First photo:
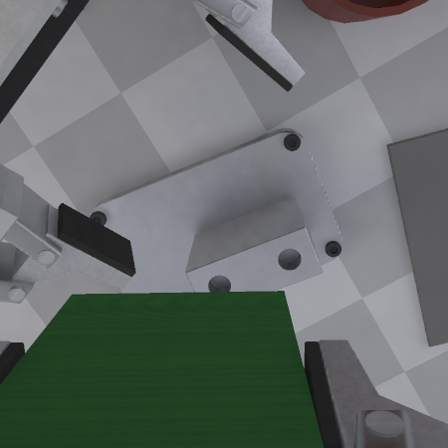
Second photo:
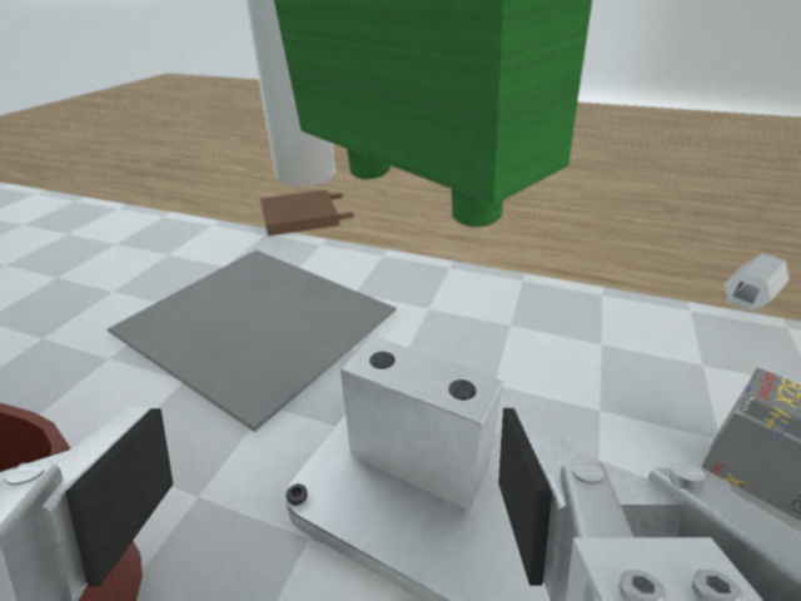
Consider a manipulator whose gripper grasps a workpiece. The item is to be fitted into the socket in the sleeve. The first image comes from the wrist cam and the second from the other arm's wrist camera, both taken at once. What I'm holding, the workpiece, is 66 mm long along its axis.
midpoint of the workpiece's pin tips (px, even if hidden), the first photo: x=182, y=312
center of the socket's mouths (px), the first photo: x=254, y=272
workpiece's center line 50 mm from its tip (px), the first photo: x=154, y=437
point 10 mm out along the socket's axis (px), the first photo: x=254, y=284
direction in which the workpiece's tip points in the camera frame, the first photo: [-0.03, -0.20, 0.98]
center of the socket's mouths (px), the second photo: x=420, y=374
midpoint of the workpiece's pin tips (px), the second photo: x=418, y=192
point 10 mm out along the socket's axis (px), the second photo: x=421, y=349
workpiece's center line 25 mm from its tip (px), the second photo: x=407, y=23
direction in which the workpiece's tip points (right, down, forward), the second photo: [0.08, 0.79, 0.61]
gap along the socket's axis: 6.83 cm
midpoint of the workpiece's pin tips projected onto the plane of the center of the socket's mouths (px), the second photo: x=414, y=444
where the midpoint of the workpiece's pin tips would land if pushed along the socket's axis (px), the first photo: x=203, y=224
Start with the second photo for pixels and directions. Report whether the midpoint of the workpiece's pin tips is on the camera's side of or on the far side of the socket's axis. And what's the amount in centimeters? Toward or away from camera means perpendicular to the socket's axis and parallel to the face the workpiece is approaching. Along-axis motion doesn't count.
camera's side, 2.52 cm
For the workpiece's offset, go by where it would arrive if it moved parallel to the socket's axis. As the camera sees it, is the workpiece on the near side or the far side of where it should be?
the near side
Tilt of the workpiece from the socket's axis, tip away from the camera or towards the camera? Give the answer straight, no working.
away
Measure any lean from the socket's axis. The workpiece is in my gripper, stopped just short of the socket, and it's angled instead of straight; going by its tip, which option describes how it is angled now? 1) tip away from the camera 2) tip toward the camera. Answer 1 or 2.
1
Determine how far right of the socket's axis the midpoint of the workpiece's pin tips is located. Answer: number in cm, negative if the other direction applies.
-0.13
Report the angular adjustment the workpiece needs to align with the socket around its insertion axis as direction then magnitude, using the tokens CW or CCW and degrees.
CCW 22
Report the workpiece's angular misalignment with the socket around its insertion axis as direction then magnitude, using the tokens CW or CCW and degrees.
CW 22
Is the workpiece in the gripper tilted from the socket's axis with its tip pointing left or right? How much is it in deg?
right, 4 degrees
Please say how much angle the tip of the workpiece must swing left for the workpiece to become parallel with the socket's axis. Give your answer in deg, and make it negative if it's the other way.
4
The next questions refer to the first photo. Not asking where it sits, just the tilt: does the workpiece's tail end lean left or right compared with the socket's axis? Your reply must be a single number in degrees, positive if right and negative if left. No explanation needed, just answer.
1
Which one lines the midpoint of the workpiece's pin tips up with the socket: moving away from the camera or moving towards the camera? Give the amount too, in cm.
away, 1.65 cm
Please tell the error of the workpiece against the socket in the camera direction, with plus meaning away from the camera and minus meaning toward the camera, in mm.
-16.5 mm
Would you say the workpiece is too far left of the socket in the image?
Yes
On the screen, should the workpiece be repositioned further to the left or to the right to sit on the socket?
It should be repositioned further to the right.
